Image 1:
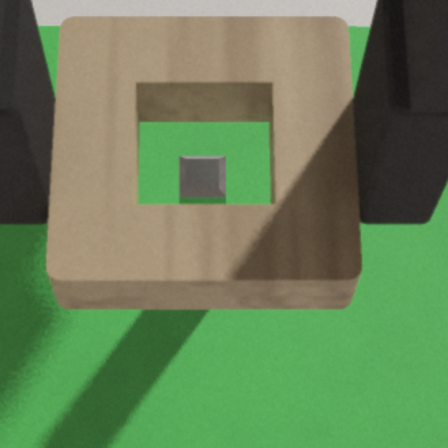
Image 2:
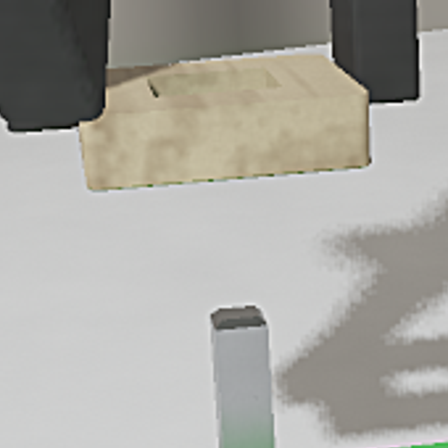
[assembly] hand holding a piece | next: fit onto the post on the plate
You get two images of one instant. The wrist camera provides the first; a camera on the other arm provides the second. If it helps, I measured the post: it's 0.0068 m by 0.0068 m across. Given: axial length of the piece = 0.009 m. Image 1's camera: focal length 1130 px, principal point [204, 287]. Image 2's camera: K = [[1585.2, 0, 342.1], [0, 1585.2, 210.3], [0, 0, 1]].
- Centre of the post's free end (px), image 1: [202, 173]
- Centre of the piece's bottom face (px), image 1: [204, 179]
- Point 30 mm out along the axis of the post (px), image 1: [202, 55]
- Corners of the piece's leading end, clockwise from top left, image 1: [68, 59], [339, 59], [353, 310], [55, 310]
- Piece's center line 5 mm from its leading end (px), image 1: [204, 159]
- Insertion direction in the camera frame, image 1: [0.00, 0.38, 0.93]
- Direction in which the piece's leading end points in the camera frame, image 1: [0.00, 0.38, 0.92]
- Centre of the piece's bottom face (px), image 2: [216, 150]
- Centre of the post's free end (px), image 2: [237, 312]
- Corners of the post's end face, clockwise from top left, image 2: [217, 309], [253, 305], [258, 316], [221, 320]
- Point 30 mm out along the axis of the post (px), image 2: [222, 84]
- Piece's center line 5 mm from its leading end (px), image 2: [214, 114]
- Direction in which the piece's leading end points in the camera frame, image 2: [0.05, 0.97, 0.25]
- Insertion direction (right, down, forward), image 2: [0.05, 0.97, 0.25]
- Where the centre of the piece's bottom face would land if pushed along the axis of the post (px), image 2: [225, 289]
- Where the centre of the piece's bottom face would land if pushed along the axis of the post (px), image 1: [204, 242]

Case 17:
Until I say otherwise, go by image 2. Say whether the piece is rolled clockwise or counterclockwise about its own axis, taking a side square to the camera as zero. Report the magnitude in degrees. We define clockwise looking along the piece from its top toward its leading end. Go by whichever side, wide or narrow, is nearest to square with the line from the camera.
Counterclockwise, 5.6°

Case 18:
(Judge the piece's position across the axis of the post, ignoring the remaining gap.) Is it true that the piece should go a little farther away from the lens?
No
